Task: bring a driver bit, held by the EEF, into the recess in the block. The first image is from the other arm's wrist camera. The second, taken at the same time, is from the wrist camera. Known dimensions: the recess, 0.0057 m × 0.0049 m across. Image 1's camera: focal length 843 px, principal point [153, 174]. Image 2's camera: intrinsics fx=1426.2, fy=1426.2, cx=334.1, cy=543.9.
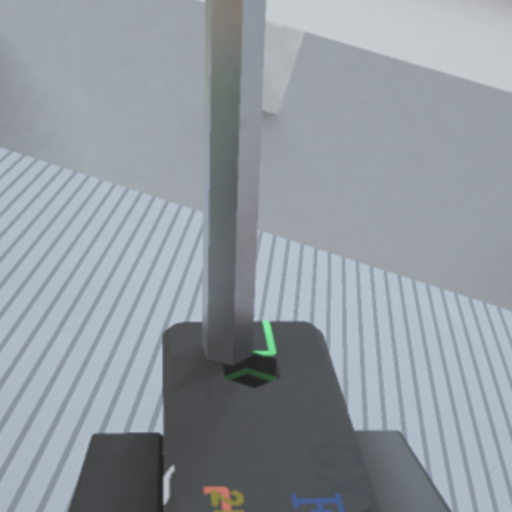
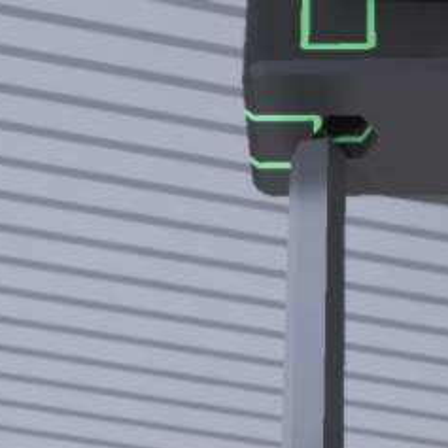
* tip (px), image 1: [226, 352]
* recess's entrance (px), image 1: [250, 368]
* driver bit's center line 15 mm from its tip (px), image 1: [230, 204]
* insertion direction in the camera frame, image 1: [0.01, 0.92, 0.39]
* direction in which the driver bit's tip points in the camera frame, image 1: [0.01, 0.92, 0.39]
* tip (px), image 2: [318, 155]
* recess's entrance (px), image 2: [345, 137]
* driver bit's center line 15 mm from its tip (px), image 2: [315, 288]
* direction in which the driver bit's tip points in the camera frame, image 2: [0.01, -0.86, 0.50]
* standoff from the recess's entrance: 0 mm
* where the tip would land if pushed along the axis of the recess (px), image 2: [318, 154]
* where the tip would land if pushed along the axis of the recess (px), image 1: [226, 353]
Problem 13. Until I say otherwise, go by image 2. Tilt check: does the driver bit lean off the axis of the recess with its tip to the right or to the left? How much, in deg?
0°
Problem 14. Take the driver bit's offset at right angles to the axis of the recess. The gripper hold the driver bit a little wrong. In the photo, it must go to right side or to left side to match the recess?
Right side
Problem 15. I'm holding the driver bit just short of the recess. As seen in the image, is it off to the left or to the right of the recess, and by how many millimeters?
To the left, 2 mm
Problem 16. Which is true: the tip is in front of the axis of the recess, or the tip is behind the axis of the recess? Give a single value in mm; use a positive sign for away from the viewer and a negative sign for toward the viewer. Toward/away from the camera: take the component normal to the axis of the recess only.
2
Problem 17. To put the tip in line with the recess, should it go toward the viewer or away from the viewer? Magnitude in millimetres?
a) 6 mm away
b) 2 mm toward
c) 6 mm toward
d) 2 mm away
b
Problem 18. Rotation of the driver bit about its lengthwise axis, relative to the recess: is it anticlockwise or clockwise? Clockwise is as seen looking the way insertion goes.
anticlockwise
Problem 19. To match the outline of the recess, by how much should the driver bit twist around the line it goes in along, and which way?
Clockwise, 8°.
